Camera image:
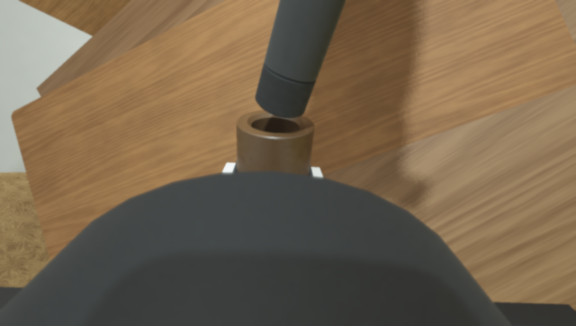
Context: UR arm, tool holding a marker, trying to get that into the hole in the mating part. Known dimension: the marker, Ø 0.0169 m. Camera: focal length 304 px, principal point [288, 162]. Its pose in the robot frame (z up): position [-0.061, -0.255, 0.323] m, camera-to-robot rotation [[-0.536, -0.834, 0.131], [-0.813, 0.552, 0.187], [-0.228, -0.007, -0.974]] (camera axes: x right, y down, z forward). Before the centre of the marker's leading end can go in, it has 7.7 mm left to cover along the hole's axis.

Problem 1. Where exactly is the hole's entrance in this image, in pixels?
[275, 122]
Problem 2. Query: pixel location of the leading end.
[279, 106]
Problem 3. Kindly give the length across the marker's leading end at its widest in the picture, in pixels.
45 px
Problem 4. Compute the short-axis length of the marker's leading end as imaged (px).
19 px
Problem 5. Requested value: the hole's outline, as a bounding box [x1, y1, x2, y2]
[251, 113, 300, 131]
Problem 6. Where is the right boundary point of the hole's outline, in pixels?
[300, 123]
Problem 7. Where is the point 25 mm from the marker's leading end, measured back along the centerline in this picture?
[303, 28]
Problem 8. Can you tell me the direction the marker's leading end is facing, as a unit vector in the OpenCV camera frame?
[-0.29, 0.77, 0.57]
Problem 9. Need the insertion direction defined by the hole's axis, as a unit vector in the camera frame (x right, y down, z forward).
[-0.07, 0.88, 0.47]
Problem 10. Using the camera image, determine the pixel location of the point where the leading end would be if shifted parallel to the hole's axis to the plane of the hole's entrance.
[278, 128]
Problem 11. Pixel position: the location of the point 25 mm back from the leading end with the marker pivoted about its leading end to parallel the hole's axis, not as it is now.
[284, 22]
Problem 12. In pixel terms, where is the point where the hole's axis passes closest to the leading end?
[276, 101]
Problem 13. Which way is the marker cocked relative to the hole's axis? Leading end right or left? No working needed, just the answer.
Left
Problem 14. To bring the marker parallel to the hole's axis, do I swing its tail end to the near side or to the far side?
Far side
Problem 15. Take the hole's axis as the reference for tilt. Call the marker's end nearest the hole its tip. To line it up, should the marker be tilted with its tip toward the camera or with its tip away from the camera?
Tilt it 8° with its tip toward the camera.
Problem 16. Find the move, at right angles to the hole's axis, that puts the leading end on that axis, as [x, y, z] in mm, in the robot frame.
[3.4, 0.2, -4.5]
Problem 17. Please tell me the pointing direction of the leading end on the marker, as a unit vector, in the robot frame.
[-0.41, 0.77, -0.49]
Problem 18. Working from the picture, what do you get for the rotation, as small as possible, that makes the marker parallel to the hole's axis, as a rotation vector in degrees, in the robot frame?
[-2, 7, 13]
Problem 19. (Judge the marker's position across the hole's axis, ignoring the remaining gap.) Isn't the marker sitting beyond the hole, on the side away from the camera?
No
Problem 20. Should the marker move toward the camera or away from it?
away
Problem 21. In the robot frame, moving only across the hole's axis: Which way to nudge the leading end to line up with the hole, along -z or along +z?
-z
